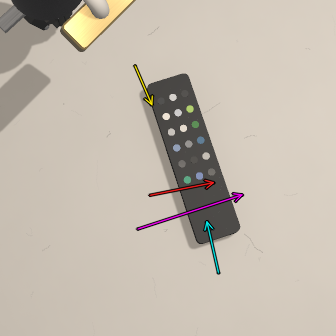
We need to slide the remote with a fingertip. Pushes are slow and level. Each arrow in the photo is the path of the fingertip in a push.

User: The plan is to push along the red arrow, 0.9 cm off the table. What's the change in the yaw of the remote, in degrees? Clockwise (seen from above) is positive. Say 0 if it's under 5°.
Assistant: -30
